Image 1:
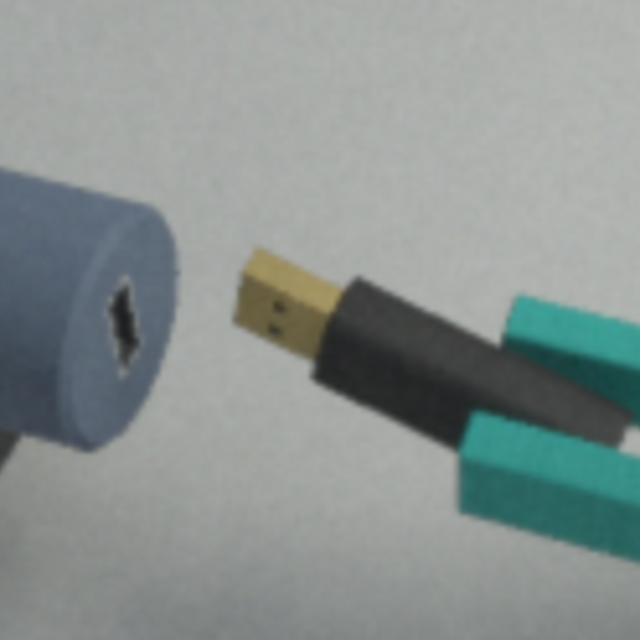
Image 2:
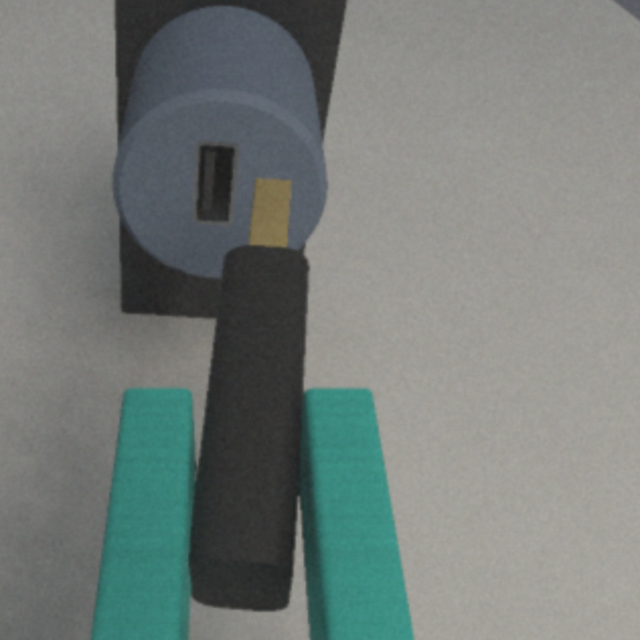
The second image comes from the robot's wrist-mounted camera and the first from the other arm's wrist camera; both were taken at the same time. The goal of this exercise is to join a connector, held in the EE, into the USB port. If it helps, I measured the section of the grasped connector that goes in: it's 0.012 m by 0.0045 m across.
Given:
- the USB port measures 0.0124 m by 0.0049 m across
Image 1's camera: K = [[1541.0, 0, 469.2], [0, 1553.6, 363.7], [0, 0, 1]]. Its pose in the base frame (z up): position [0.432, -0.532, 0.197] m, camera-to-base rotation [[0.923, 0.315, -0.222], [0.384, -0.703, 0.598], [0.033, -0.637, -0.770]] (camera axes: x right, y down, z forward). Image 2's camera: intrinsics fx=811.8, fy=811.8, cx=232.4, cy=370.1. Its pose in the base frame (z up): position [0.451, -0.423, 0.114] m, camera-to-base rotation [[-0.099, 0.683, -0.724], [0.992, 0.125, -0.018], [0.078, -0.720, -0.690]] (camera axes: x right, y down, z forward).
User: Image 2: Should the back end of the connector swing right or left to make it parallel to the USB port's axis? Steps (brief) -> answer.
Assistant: Tip at (271,212)
30 mm back along its center line: (254,411)
If it were straight, that would be at (279,372)
The difference has a component of 23.4 px left
At about 9.41 px/mm, that's 23.4 / 9.41 = 2.5 mm
Its back end leans asin(2.5 / 30) = 5° that way, so its tip points right
Answer: Right
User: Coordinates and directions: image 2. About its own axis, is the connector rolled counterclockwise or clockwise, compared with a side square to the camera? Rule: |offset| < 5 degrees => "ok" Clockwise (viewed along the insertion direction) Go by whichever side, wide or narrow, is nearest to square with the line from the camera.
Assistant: ok
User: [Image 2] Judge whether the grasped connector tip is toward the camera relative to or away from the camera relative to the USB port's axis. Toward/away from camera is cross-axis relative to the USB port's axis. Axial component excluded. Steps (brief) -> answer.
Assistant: Image 2: tip at (271,212), USB port at (214,184)
Image 1: tip at (243,285), USB port at (124,326)
Let g be the gap along the axis, d the offset away from image 2's camera, and s the offset to the right in image 2
s ≈ 7.8 mm
In image 2 it looks 3.1 mm out along the axis: 0.51 g + 0.86 d - 0.05 s = 3.1
In image 1 it looks 12.6 mm out along the axis: 0.93 g + 0.32 d + 0.2 s = 12.6
Solving: g = 13.2 mm, d = -3.7 mm
Answer: Toward
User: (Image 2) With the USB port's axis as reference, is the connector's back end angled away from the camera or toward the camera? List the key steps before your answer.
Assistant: If it were straight, the connector would be seen about 33° from end-on
It's seen about 46° from end-on
Its back end leans 46 - 33 = 13° away from the camera, so its tip points toward the camera
Answer: Away
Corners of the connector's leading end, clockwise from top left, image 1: (257,244), (247,298), (231,324), (240,271)
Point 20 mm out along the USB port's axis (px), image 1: (274,367)
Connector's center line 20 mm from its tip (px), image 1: (389,356)
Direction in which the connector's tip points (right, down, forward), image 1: [-0.90, -0.44, 0.02]
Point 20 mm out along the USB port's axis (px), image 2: (211,267)
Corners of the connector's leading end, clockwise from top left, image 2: (255,176), (291,178), (287,244), (254,242)
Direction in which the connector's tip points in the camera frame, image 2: [0.09, -0.83, 0.54]
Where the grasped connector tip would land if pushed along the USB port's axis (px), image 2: (269,160)
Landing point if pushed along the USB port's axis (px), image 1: (145,259)
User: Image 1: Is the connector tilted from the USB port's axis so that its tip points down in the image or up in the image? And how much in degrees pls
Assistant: 11 degrees up
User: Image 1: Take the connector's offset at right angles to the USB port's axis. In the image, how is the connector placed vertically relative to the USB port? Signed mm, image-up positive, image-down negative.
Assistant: +8.6 mm
